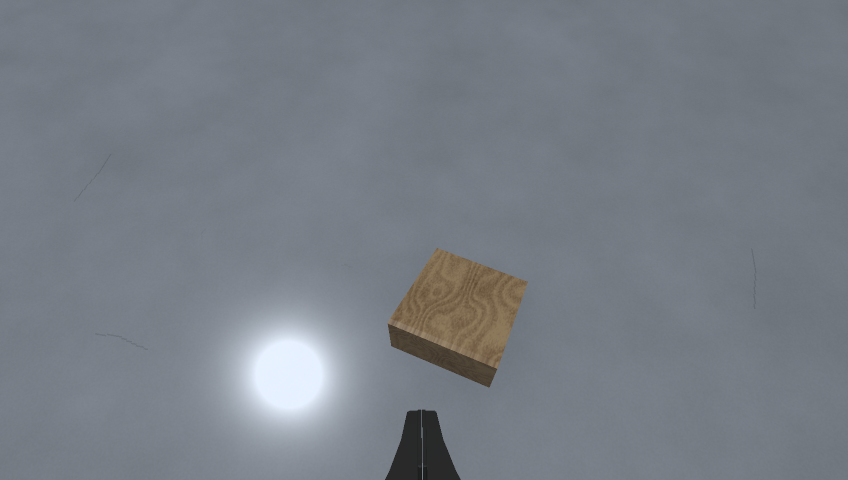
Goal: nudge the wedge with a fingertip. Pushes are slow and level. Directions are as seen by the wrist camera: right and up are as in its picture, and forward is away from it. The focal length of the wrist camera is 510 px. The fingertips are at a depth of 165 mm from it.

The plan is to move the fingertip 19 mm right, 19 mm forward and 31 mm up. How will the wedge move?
It slides, and turns counterclockwise by about 25° (seen from above).
